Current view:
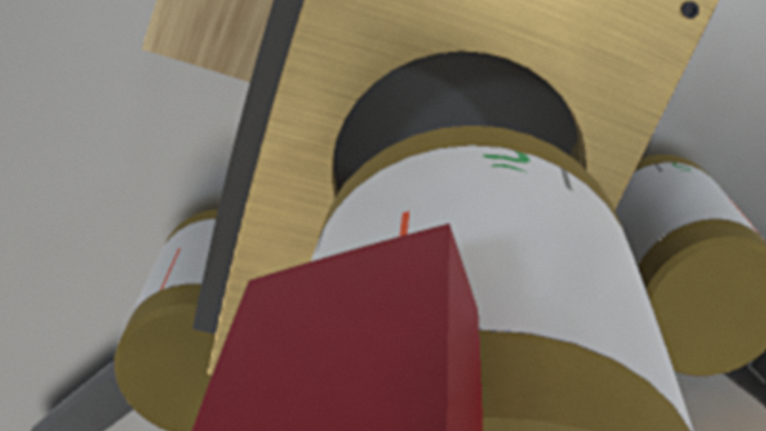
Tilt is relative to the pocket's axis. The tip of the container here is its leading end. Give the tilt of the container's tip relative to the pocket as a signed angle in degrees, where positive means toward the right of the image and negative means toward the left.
+4.6°
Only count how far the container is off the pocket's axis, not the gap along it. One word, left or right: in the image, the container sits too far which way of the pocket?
left
